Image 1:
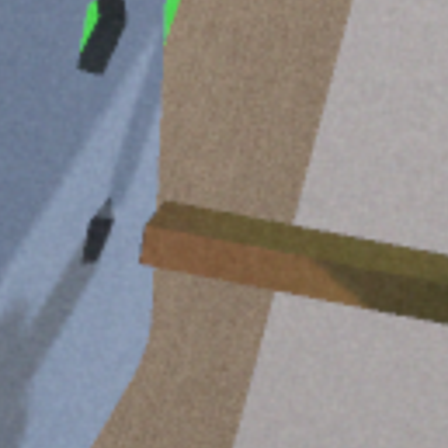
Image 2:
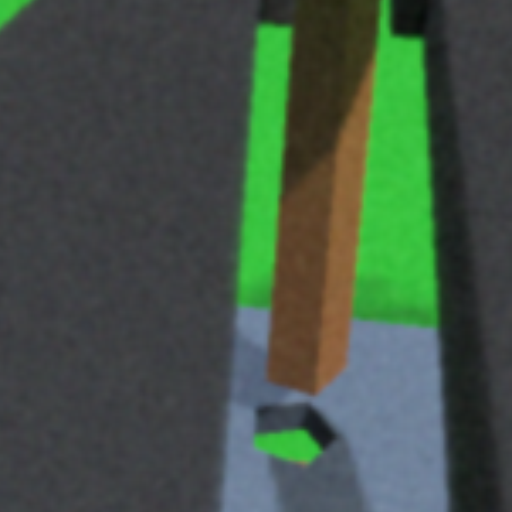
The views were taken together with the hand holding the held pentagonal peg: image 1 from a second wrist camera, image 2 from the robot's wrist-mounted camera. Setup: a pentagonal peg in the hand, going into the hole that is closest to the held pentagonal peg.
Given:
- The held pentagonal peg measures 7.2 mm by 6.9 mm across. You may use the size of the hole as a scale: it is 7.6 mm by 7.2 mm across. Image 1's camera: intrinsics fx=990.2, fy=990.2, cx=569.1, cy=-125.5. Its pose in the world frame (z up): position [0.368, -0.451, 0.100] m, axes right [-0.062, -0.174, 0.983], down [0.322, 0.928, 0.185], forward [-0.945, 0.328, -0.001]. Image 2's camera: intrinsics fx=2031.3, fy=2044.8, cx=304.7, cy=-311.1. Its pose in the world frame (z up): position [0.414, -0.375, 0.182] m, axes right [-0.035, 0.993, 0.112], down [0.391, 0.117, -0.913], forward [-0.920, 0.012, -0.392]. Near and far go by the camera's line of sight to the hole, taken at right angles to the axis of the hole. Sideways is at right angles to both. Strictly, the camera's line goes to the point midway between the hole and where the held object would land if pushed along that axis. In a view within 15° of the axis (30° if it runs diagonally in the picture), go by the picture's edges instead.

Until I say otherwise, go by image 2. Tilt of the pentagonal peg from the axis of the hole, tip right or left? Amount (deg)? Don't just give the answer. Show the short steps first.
Tip at (302, 367)
30 mm back along its center line: (326, 82)
If it were straight, that would be at (344, 71)
The difference has a component of 16.3 px left
At about 12.59 px/mm, that's 16.3 / 12.59 = 1.3 mm
Its rear end leans asin(1.3 / 30) = 2° that way, so its tip points right
Answer: Right, 2°
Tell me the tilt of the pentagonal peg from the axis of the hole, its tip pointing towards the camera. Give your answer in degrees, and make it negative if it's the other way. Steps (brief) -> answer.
If it were straight, the pentagonal peg would be seen about 49° from end-on
It's seen about 45° from end-on
Its rear end leans 49 - 45 = 4° closer to the camera, so its tip points farther from the camera
Answer: -4
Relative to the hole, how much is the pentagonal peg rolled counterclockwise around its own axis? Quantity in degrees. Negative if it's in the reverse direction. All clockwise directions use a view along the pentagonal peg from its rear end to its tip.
1
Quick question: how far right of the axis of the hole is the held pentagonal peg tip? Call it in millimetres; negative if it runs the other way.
0.1
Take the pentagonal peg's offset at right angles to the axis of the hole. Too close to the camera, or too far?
Too far.
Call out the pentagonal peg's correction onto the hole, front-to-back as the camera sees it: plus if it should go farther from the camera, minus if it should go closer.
-1.6 mm
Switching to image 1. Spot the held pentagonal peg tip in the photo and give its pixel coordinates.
(153, 233)
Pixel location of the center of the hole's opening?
(99, 232)
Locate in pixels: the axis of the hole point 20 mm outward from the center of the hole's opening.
(272, 265)
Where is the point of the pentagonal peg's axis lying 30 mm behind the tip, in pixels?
(406, 283)
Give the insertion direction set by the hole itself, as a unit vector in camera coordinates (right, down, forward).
[-0.98, -0.18, 0.00]
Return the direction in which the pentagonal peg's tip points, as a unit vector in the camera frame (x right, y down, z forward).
[-0.98, -0.16, 0.07]
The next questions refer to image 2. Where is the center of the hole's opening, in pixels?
(292, 430)
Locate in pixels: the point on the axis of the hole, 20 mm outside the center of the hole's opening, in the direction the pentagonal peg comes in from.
(319, 241)
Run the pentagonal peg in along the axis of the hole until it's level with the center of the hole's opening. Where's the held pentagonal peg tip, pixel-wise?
(295, 417)
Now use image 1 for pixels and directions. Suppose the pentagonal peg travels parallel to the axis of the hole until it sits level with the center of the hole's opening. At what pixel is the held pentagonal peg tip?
(106, 224)
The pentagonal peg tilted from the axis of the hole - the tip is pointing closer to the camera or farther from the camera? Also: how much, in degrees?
Farther, 4°
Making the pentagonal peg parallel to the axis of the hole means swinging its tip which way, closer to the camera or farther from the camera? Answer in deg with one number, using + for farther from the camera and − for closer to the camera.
-4
